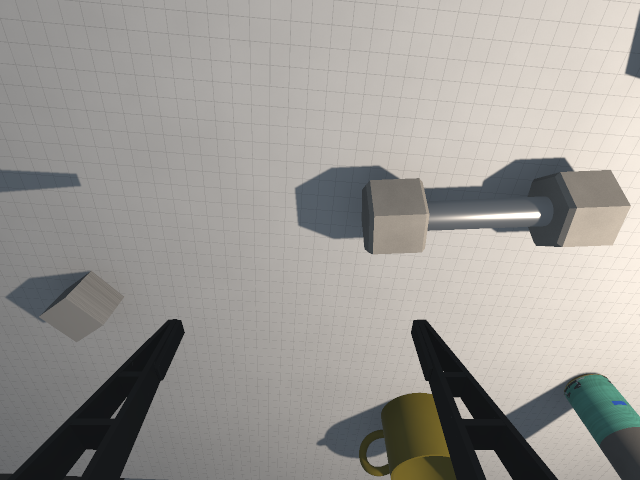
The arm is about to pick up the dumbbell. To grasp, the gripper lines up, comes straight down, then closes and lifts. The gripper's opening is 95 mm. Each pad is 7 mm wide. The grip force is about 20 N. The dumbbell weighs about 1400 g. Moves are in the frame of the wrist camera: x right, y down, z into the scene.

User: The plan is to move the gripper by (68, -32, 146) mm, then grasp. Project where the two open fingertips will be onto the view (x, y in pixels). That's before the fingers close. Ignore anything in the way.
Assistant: (333, 244) and (446, 244)

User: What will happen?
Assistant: It slips out of the fingers as they lift.

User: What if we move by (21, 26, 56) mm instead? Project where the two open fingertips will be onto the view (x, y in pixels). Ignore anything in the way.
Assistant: (257, 345) and (421, 346)

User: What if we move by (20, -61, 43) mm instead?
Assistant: (251, 193) and (427, 193)
